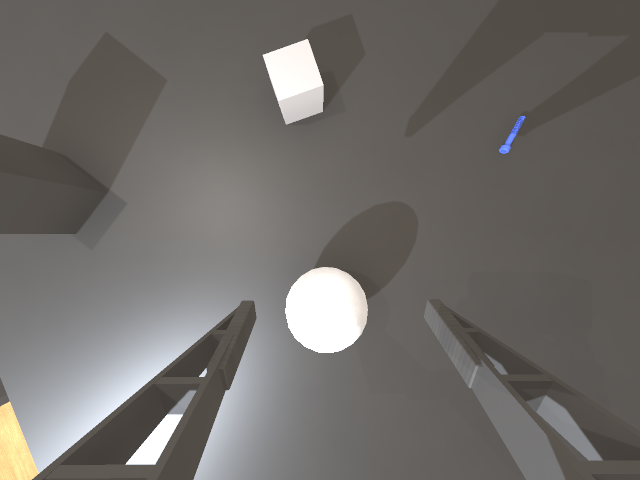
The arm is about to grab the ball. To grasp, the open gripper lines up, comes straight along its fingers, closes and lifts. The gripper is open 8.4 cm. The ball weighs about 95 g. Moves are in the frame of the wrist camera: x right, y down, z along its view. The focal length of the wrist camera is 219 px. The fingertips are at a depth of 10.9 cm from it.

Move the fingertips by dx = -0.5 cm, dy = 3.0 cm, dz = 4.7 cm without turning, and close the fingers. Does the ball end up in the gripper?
No

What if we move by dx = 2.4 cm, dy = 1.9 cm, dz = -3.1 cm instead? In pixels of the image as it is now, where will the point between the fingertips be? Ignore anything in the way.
(415, 390)

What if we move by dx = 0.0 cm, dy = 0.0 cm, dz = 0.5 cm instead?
(339, 306)

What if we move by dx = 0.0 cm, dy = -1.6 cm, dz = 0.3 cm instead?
(339, 275)

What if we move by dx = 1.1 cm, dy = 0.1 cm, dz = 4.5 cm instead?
(349, 289)

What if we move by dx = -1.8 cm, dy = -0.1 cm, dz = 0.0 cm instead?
(303, 306)

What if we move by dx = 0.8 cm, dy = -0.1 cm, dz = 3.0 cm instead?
(348, 291)

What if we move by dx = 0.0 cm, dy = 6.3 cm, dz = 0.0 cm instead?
(340, 436)

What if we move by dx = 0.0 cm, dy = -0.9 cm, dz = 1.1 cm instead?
(338, 285)
